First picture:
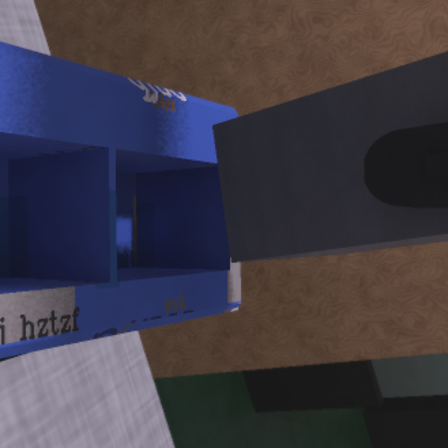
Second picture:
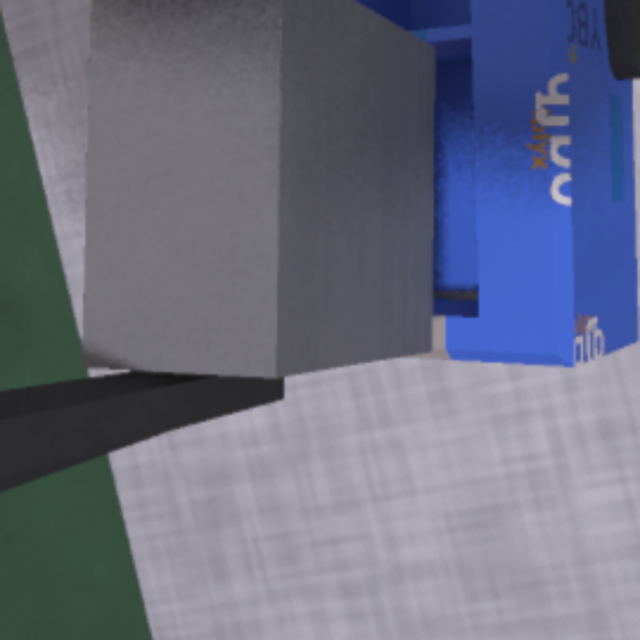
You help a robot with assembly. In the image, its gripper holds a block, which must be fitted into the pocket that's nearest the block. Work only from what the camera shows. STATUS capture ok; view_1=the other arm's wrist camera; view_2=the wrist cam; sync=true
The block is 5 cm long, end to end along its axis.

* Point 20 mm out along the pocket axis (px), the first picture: (266, 213)
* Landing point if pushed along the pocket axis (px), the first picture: (186, 201)
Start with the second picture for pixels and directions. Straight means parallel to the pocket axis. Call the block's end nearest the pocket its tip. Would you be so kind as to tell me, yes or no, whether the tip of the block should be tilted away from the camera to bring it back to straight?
No
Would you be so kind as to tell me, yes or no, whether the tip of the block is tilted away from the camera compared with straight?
Yes
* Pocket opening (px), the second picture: (405, 180)
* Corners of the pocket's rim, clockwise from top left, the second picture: (336, 51), (471, 37), (479, 317), (344, 312)
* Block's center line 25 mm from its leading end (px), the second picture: (281, 187)
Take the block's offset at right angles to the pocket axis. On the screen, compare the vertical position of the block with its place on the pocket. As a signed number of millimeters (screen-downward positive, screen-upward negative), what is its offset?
+3 mm
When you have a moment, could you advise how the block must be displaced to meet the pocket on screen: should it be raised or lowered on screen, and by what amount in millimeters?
Raised, 3 mm
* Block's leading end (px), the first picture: (283, 196)
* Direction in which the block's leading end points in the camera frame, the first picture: [-0.69, 0.16, 0.71]
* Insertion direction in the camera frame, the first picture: [-0.75, 0.02, 0.66]
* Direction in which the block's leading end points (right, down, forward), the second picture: [0.40, 0.06, 0.91]
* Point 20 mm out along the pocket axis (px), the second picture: (343, 180)
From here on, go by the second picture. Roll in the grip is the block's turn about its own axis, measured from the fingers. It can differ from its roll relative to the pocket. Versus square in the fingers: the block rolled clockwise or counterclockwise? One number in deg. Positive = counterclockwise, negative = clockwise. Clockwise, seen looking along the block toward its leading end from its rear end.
0
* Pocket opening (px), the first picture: (179, 216)
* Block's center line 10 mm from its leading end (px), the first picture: (332, 186)
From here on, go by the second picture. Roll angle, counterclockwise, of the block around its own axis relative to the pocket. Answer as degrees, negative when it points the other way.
0
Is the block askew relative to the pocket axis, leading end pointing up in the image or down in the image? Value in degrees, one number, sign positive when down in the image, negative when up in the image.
5
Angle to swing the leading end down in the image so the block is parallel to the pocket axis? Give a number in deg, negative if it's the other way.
-5
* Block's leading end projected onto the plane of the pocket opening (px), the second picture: (424, 197)
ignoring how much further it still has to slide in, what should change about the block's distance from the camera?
make it farther
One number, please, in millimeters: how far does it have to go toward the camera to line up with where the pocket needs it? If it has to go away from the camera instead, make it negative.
-3 mm
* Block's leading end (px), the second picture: (355, 199)
